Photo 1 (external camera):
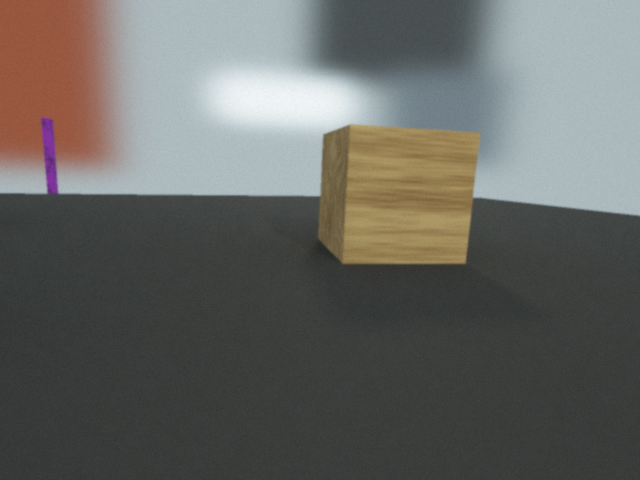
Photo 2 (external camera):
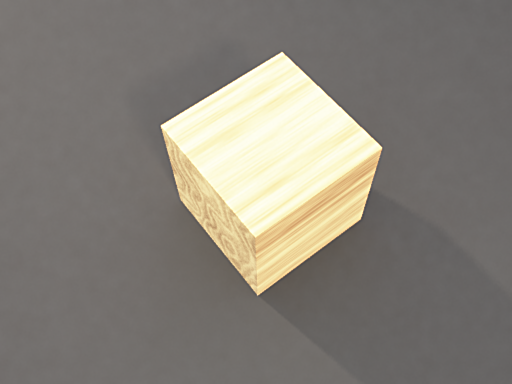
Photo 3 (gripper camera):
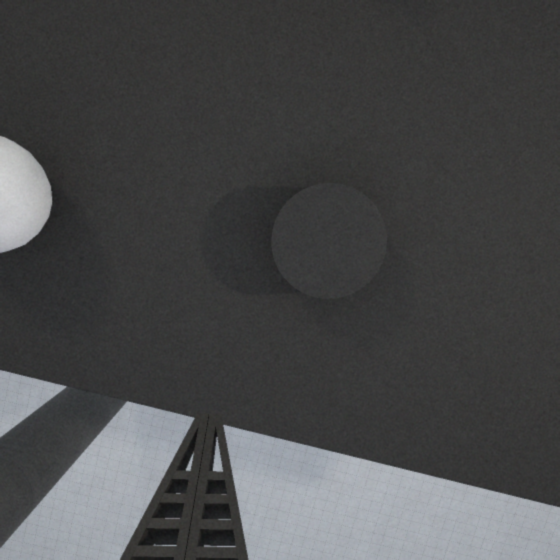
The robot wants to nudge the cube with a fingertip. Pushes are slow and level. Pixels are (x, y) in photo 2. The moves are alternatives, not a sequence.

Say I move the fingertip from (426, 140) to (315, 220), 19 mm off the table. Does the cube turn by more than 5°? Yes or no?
Yes

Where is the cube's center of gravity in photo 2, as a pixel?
(269, 176)

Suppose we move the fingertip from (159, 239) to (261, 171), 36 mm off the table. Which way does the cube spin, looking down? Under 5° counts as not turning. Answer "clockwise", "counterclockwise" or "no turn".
no turn

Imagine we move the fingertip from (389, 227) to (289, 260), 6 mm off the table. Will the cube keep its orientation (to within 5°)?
No.

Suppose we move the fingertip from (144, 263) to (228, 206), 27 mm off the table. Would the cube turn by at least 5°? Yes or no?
No

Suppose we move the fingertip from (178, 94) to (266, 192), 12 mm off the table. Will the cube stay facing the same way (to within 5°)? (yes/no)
yes

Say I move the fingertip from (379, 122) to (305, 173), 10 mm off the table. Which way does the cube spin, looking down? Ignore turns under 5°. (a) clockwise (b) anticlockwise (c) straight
c

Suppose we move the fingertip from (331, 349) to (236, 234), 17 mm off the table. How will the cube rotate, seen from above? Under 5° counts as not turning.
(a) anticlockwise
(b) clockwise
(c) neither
b
